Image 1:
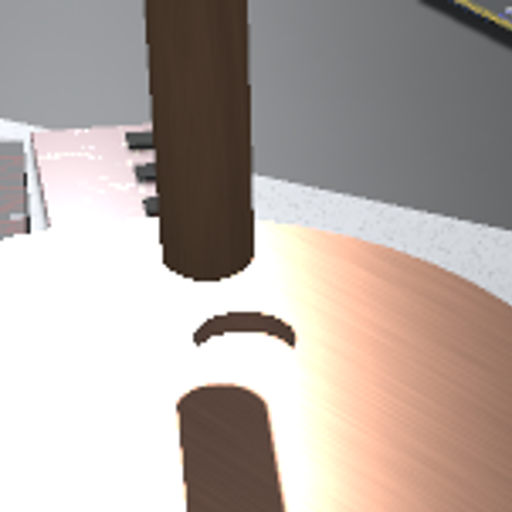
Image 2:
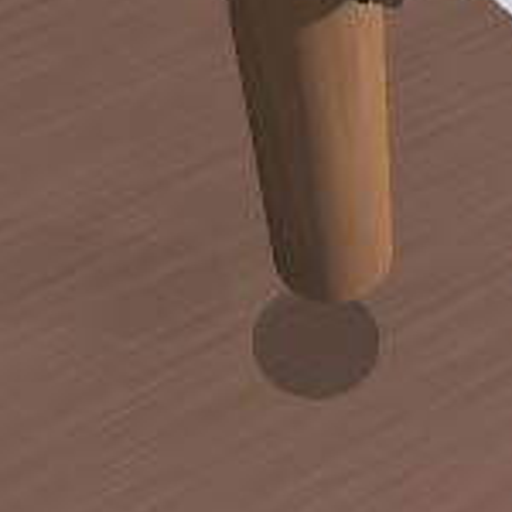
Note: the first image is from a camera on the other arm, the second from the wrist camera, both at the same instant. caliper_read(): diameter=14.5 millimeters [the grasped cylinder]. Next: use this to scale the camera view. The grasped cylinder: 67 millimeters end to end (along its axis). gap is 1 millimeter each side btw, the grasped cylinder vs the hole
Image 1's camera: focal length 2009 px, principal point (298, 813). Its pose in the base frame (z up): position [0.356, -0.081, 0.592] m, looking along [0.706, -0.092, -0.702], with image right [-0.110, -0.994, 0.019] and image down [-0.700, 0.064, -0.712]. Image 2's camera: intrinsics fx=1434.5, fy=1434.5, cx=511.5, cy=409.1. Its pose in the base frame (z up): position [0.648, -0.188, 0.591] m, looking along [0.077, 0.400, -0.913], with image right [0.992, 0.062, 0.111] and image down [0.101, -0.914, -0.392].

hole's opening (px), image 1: (244, 338)
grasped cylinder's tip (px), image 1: (208, 258)
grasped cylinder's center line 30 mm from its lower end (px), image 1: (199, 76)
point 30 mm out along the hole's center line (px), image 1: (245, 161)
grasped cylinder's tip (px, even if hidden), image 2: (333, 254)
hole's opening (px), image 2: (316, 341)
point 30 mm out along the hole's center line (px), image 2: (312, 223)
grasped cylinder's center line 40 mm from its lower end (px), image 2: (309, 41)
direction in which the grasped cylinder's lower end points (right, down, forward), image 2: [-0.06, 0.43, 0.90]
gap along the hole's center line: 13.3 mm
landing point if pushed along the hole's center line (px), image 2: (333, 304)
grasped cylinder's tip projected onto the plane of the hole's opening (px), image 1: (209, 334)

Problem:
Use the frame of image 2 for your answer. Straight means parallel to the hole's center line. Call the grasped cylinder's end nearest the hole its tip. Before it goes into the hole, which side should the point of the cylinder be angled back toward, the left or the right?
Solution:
It should be angled back toward the left.

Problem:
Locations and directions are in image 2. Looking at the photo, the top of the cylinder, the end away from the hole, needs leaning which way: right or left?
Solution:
right

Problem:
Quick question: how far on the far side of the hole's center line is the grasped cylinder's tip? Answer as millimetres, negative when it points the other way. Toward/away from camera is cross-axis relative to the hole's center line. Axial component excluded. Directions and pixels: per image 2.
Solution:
5.3

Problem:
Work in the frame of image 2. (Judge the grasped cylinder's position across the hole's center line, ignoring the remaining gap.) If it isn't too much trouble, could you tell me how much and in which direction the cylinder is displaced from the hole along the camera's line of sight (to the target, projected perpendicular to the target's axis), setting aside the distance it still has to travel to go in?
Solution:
5.3 mm away from the camera

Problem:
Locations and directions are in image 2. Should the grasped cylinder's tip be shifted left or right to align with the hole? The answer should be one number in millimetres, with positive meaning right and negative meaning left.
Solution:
-2.3

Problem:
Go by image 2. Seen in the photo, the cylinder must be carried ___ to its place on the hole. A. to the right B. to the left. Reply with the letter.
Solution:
B

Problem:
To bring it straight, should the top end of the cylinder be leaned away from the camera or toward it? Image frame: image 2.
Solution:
Lean it 2 degrees toward the camera.

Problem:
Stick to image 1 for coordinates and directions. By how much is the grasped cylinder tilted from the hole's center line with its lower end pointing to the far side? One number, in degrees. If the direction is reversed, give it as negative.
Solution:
3

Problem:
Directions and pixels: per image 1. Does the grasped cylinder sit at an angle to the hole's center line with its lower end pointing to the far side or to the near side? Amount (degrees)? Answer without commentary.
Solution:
far side, 3°
